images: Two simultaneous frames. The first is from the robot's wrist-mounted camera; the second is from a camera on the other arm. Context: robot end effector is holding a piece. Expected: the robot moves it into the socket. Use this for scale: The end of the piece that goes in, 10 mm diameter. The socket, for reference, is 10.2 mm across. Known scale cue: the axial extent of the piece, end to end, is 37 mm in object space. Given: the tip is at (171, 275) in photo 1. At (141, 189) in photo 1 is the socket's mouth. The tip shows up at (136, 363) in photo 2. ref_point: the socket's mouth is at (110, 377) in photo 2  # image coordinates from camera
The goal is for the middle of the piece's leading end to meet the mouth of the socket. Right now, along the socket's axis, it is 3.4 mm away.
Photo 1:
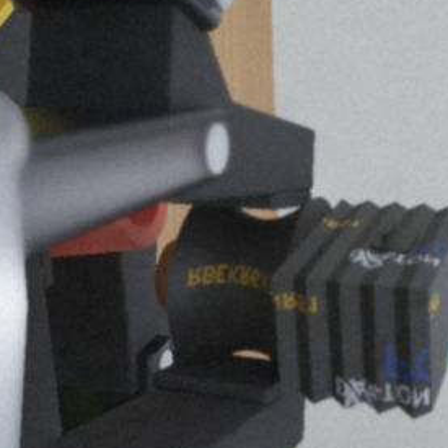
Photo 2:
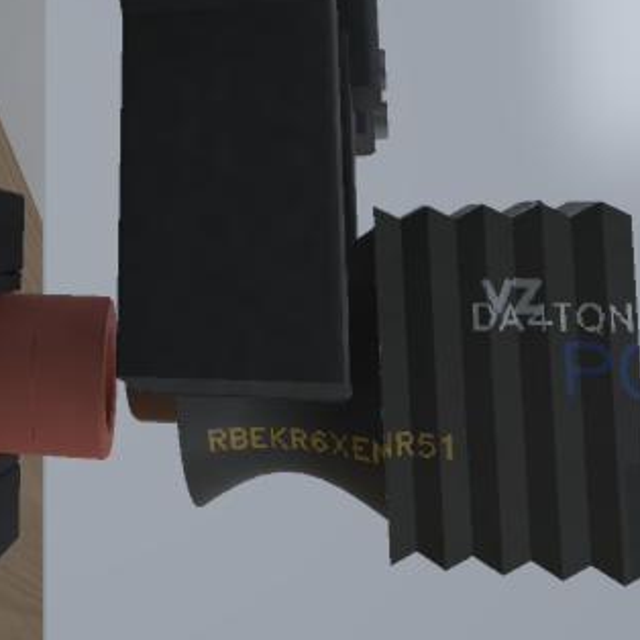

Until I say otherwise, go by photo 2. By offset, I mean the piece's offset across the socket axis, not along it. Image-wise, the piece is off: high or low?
High

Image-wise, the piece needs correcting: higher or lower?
Lower

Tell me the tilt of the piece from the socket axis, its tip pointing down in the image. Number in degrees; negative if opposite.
1

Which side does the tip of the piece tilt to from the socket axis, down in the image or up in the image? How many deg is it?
down, 1°

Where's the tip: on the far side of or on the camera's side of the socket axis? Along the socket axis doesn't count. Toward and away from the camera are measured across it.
camera's side

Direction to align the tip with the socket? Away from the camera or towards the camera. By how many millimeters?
away, 11.8 mm

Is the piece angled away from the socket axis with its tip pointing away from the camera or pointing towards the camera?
away
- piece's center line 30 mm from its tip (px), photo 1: (389, 296)
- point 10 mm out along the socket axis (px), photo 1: (207, 182)
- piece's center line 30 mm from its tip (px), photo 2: (512, 373)
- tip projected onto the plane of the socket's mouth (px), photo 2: (98, 361)
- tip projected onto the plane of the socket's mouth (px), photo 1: (150, 277)
